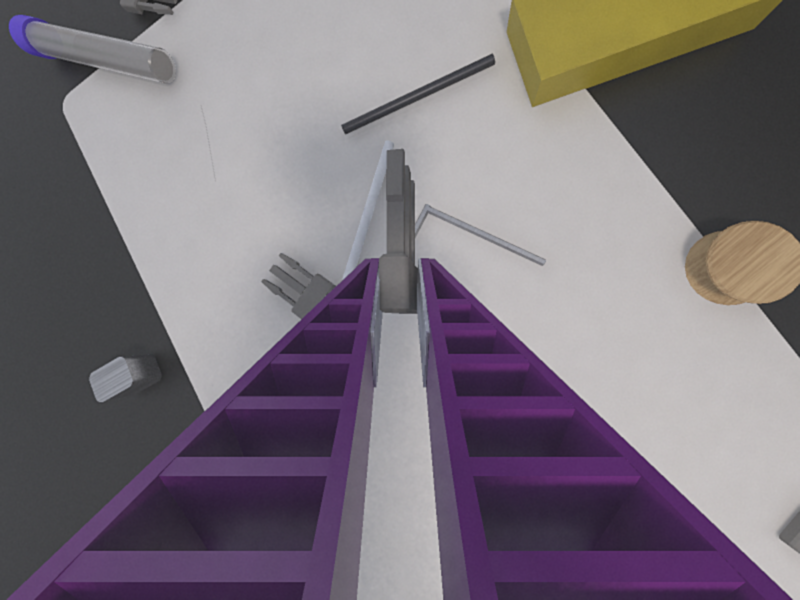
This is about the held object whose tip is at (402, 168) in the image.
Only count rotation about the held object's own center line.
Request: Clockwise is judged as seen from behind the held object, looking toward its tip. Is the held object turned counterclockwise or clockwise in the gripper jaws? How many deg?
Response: 10° counterclockwise
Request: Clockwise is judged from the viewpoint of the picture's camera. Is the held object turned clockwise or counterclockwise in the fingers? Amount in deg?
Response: 10° counterclockwise
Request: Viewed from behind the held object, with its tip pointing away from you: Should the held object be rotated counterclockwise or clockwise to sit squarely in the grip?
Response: Clockwise
